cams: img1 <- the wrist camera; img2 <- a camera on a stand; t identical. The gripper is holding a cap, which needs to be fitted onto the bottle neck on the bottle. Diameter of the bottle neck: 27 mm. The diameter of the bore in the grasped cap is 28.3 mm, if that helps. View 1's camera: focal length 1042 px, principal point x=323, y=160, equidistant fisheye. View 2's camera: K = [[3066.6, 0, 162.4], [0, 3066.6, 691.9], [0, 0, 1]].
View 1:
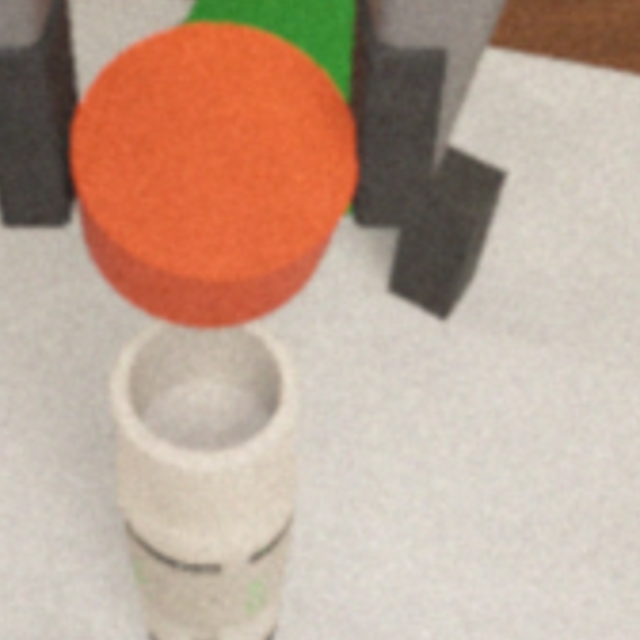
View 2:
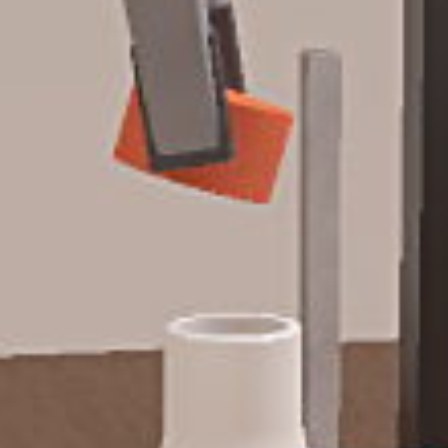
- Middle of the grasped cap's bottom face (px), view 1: x=206, y=208
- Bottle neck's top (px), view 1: x=205, y=383
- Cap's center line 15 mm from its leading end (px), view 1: x=214, y=153
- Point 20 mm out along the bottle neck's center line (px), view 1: x=204, y=301
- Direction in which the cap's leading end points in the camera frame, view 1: [-0.16, 0.45, 0.88]
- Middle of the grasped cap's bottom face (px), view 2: x=191, y=179
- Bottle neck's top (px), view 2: x=233, y=325
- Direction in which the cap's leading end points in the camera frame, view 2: [-0.28, 0.93, 0.25]
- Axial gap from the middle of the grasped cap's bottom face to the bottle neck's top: 28.4 mm
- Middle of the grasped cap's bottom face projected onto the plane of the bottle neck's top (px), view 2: x=192, y=325
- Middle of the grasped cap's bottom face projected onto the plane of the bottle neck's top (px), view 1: x=206, y=335

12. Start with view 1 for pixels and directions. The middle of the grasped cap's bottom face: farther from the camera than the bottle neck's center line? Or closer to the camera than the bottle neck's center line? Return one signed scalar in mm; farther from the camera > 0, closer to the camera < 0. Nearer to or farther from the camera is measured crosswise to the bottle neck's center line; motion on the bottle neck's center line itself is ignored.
8.1

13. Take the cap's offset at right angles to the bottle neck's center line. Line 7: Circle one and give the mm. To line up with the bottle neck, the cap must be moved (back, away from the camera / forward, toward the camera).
Forward, toward the camera, 8.1 mm

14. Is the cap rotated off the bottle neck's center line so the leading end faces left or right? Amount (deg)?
Left, 3 deg

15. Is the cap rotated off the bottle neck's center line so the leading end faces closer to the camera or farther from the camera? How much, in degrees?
Farther, 17 deg

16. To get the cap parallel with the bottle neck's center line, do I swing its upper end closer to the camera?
No

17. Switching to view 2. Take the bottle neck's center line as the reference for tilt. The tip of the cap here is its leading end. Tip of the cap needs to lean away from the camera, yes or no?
Yes

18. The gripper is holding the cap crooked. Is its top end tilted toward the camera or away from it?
away
